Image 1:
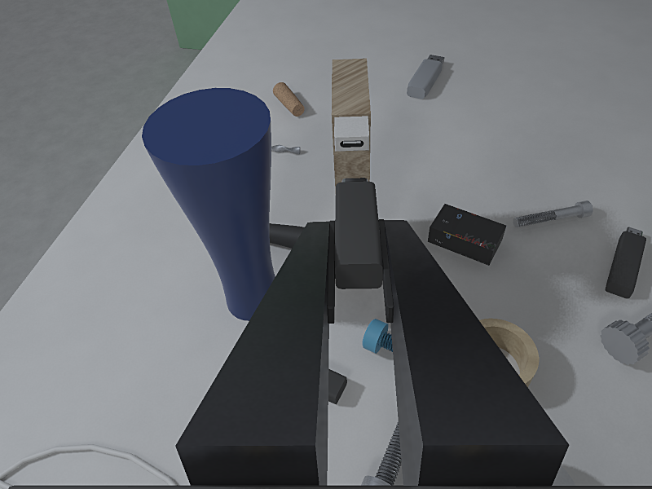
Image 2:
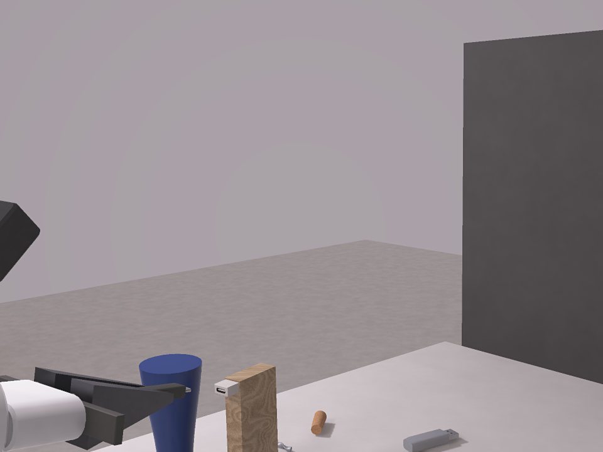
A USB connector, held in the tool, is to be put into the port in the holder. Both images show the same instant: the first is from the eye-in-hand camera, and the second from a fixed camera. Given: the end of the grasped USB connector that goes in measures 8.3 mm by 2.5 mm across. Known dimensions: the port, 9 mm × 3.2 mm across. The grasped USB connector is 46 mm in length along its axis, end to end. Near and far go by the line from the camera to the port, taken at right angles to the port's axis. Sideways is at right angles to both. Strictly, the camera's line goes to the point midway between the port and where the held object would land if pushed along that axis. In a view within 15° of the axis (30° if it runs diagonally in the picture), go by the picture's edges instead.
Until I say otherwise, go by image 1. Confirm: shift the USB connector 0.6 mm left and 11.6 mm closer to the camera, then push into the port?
No. That move goes the wrong way. Tilt the USB connector's back end 12 degrees farther from the camera, pivoting on its tip. Shift the USB connector 0.6 mm left and 11.6 mm farther from the camera. Then push it straight in.
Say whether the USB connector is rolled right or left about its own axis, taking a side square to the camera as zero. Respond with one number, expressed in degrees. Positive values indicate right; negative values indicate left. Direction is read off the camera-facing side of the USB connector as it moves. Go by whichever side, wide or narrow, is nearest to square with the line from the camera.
2
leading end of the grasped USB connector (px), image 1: [354, 181]
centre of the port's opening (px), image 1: [351, 143]
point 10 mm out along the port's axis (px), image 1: [352, 161]
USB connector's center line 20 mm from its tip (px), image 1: [356, 216]
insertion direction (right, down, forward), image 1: [0.01, -0.75, 0.66]
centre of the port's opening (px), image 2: [220, 390]
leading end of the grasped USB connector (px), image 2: [187, 389]
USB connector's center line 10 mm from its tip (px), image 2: [176, 390]
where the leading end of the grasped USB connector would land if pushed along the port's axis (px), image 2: [220, 375]
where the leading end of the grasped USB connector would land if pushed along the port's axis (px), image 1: [352, 118]
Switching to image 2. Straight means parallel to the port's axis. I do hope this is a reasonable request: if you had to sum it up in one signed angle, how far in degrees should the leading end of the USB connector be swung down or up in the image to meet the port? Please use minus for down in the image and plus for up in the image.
+10°
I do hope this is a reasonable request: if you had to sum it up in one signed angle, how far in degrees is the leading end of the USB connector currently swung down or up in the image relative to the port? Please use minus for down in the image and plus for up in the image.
-10°
